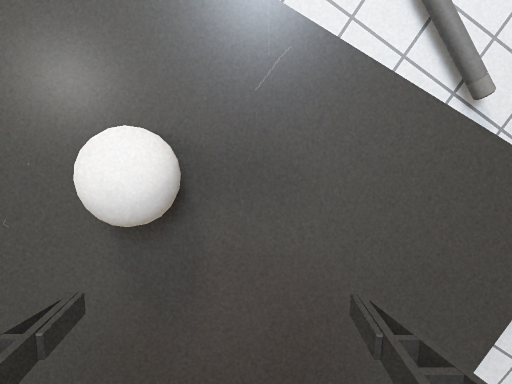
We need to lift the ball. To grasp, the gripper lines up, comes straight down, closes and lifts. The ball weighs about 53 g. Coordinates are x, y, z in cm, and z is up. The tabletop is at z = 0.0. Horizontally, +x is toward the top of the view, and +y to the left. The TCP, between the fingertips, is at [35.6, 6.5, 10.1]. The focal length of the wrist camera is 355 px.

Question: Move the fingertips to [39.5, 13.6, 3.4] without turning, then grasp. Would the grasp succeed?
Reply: Yes.

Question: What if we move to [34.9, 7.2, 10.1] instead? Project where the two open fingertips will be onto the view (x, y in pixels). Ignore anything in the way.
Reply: [68, 321] and [330, 322]

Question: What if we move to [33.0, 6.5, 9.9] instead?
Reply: [93, 361] and [345, 361]
